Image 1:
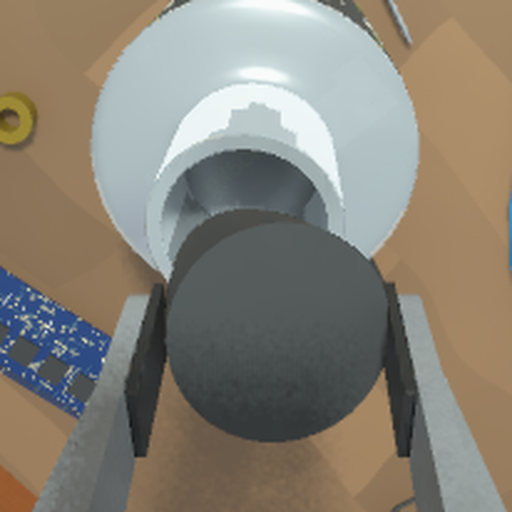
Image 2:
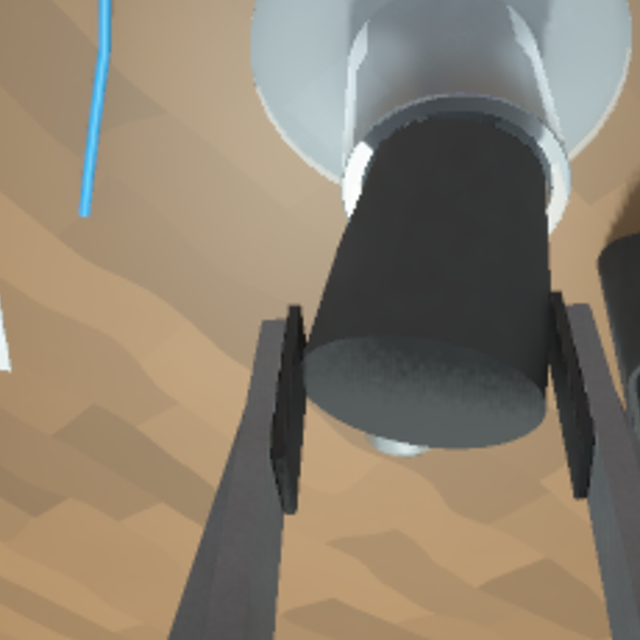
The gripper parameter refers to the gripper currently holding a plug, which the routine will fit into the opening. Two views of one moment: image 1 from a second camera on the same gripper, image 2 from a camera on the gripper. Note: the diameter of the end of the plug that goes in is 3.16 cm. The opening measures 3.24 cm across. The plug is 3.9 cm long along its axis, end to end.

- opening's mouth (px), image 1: (244, 229)
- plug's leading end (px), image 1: (243, 279)
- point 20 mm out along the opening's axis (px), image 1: (238, 275)
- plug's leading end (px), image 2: (459, 177)
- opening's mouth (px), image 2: (457, 192)
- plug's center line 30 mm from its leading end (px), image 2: (430, 342)
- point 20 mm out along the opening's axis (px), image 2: (465, 273)
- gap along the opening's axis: 6.0 mm
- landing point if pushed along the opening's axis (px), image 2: (456, 155)
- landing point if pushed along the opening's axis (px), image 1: (244, 265)

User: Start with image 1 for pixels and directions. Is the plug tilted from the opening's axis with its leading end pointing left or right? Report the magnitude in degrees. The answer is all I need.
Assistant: left, 9 degrees

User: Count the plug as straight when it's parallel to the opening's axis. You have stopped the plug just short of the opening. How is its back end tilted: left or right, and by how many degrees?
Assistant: Right, 9°

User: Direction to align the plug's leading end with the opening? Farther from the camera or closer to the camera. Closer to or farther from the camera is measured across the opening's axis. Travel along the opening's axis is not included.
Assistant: closer

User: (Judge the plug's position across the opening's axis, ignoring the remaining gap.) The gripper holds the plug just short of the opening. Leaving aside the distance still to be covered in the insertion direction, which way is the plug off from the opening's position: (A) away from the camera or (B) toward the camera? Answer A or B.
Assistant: A

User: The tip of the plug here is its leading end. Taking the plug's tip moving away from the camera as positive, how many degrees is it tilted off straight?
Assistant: 15°

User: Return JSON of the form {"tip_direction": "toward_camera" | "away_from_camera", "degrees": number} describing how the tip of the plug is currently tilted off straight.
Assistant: {"tip_direction": "away_from_camera", "degrees": 15}

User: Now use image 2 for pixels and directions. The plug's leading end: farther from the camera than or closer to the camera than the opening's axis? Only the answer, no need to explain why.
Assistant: closer
